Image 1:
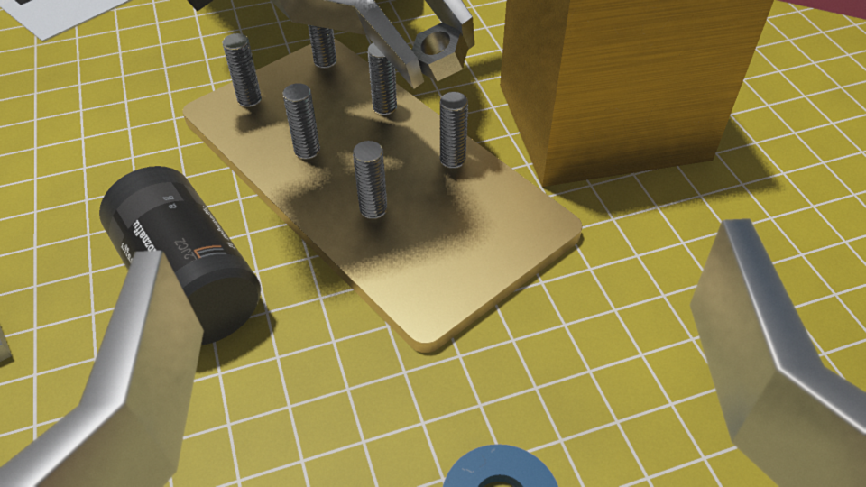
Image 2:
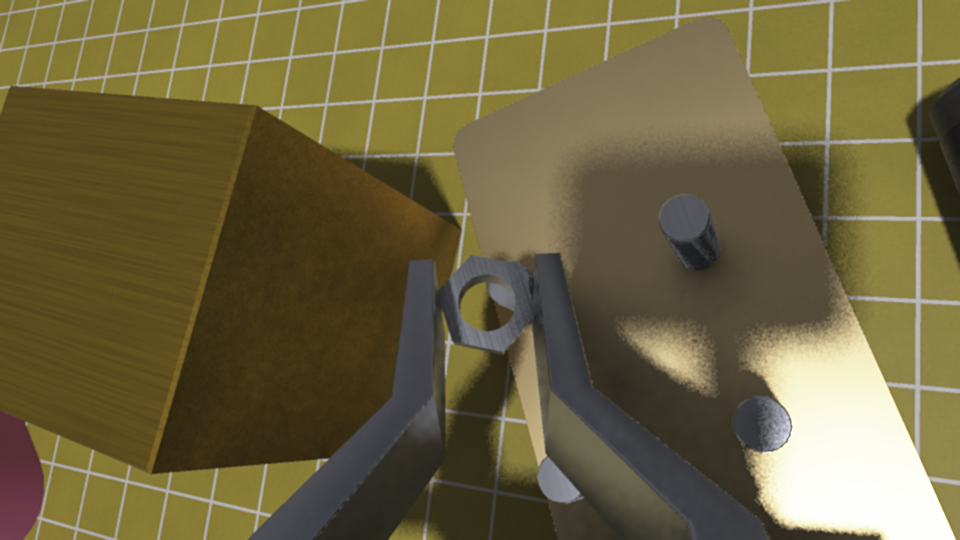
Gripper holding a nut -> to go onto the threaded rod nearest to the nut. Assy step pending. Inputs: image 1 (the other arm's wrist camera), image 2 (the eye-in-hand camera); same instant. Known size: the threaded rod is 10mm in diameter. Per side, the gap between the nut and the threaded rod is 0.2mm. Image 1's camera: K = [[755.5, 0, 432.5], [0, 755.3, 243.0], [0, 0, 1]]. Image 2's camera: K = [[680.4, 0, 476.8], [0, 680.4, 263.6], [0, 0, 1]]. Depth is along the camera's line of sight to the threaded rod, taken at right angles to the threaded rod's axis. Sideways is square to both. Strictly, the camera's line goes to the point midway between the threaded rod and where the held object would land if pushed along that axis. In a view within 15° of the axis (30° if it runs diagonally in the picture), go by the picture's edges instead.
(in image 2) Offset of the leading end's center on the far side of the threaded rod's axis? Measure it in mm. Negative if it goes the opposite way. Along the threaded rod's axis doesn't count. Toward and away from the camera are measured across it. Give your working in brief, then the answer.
Image 2: leading end at (487,308), threaded rod at (507,282)
Image 1: leading end at (444,60), threaded rod at (453,100)
Let g be the gap along the axis, d the offset away from image 2's camera, and s the offset downward in image 2
s ≈ 6.5 mm
In image 2 it looks 1.1 mm out along the axis: 0.39 g + 0.92 d - 0.05 s = 1.1
In image 1 it looks 13.2 mm out along the axis: 0.77 g + 0.01 d + 0.63 s = 13.2
Solving: g = 11.9 mm, d = -3.5 mm
Answer: -3.5
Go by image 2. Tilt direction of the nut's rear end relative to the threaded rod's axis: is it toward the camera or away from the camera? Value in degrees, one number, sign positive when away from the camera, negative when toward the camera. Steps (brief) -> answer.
Leading end at (487,308)
10 mm back along its center line: (486,301)
If it were straight, that would be at (466,300)
The difference has a component of 17.5 px toward the camera
At about 5.1 px/mm, that's 17.5 / 5.1 = 3.4 mm
Its rear end leans asin(3.4 / 10) = 20° that way, so its leading end points away from the camera
Answer: -20
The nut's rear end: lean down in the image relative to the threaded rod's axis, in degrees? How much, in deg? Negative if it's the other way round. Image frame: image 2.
-8
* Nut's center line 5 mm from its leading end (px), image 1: (439,50)
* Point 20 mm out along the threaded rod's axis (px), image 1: (454,51)
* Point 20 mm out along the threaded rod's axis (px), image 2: (469,262)
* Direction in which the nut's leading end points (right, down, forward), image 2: [0.02, 0.20, 0.98]
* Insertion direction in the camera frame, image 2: [0.39, 0.21, 0.90]
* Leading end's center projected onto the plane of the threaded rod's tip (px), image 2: (508,317)
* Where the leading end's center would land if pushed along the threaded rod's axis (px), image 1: (443,88)
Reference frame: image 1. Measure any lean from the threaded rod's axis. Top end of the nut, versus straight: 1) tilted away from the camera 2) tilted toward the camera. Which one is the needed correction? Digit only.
1
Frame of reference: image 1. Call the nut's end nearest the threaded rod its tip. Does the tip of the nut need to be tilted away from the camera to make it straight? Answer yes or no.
no
